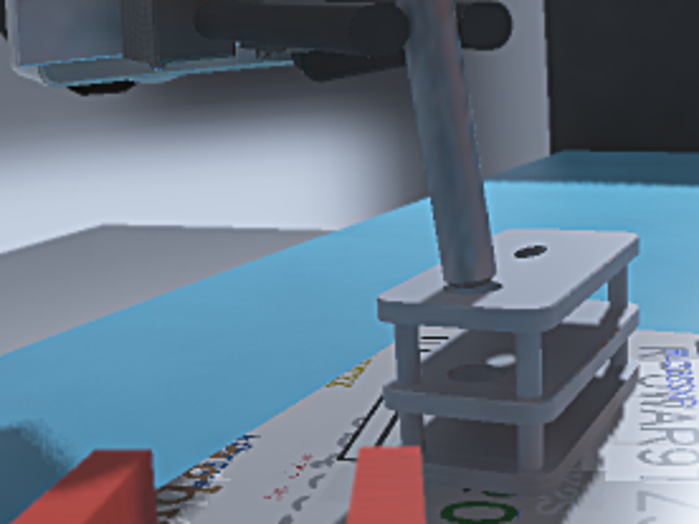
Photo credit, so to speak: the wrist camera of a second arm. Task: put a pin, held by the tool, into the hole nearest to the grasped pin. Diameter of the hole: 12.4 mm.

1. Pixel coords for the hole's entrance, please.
(472, 287)

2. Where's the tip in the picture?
(471, 283)

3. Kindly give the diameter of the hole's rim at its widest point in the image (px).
61

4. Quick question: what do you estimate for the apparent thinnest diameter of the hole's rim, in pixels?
14

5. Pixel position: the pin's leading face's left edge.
(453, 286)

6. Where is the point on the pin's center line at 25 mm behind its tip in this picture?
(452, 162)

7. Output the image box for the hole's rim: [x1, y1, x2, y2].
[442, 280, 503, 294]

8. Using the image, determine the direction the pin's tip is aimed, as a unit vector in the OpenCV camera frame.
[0.17, 0.95, 0.25]

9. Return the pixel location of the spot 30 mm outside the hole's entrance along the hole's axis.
(465, 139)

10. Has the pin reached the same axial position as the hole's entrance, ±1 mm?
yes

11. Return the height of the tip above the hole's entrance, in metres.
0.001

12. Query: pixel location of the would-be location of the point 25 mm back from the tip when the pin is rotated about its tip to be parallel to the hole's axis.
(466, 161)

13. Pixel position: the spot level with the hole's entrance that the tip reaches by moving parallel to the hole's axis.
(471, 286)

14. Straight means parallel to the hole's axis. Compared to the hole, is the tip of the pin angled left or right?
Right.
